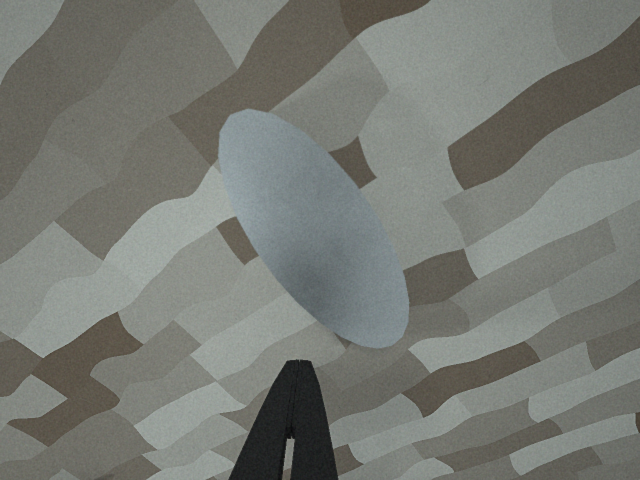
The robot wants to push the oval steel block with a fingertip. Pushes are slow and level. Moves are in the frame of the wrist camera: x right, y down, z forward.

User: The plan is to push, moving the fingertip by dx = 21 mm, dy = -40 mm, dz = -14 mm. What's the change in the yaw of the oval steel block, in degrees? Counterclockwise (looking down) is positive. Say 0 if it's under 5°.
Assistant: 21

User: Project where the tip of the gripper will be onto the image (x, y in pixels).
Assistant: (349, 282)

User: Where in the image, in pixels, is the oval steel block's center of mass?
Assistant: (324, 240)
